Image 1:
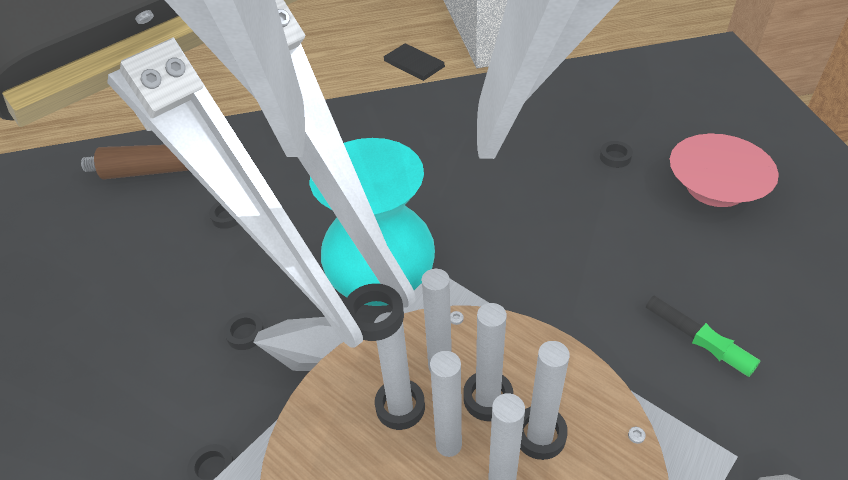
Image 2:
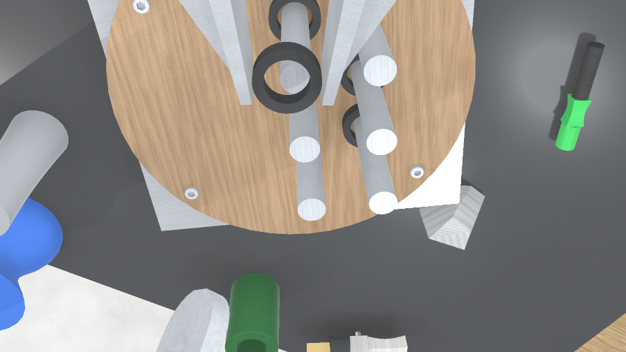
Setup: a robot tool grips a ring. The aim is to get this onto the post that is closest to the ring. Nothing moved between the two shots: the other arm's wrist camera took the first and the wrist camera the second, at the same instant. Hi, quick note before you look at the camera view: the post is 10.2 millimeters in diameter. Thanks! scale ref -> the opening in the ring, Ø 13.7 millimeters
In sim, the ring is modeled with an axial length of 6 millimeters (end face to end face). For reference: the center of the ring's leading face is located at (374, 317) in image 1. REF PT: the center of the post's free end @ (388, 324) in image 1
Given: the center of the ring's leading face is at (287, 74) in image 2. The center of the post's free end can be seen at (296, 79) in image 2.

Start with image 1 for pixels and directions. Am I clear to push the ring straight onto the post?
No. Move the ring 4.3 mm to the right. Then slide it straight on.
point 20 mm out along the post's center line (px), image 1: (383, 288)
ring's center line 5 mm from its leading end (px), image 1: (373, 308)
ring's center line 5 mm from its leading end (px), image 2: (287, 81)
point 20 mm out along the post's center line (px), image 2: (297, 110)
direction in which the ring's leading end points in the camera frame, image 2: [-0.04, -0.56, 0.83]
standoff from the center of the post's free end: 3.8 mm
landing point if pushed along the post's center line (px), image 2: (287, 68)
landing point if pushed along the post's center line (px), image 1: (375, 323)
